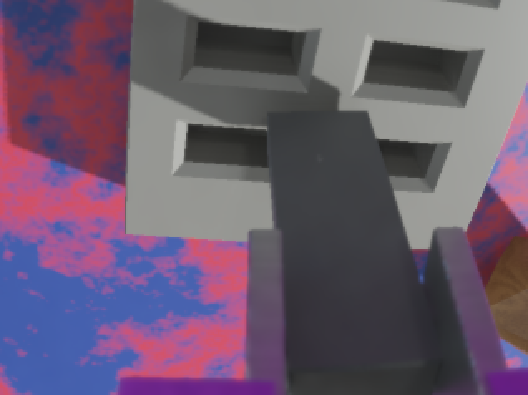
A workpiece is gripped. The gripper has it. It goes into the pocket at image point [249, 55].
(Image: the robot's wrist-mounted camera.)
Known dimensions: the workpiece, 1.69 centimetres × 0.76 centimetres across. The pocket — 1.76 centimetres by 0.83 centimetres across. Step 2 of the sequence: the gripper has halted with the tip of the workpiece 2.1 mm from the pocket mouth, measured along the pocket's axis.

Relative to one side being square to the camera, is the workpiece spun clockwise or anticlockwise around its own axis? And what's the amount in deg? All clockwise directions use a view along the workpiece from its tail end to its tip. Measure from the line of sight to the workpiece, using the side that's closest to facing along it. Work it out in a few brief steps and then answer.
Across its tip, its midline runs from [270, 129] to [362, 127]
Square to the camera, that would run from [270, 137] to [362, 119]
So it's rolled about 12° clockwise
Answer: clockwise, 12°
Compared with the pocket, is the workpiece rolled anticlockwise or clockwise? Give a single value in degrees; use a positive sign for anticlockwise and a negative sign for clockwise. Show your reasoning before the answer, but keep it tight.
Across its tip, its midline runs from [270, 129] to [362, 127]
Matched to the pocket, that would run from [270, 123] to [361, 133]
So it's rolled about 8° anticlockwise
Answer: 8
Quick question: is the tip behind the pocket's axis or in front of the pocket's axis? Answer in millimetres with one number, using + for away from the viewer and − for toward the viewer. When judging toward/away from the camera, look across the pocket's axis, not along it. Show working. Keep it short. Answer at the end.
Tip at [316, 128], pocket at [249, 55]
Gap along the axis ≈ 2.1 mm
Pushed straight in, it lands at [314, 121]
Its miss has a component of 78.1 px away from the viewer
Scale that way ≈ 5.08 px/mm
Offset = 78.1 / 5.08 = 15.4 mm
Answer: 15.4
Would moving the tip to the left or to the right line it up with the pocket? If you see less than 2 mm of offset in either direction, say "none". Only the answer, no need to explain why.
left
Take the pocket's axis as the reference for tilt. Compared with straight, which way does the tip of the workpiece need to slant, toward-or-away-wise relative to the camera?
Toward the camera
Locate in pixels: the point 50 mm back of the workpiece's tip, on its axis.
[360, 362]
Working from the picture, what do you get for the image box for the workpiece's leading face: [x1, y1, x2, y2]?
[269, 111, 363, 145]
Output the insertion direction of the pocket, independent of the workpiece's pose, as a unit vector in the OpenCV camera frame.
[-0.08, -0.58, 0.81]
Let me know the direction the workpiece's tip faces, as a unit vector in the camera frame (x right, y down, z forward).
[-0.04, -0.55, 0.84]
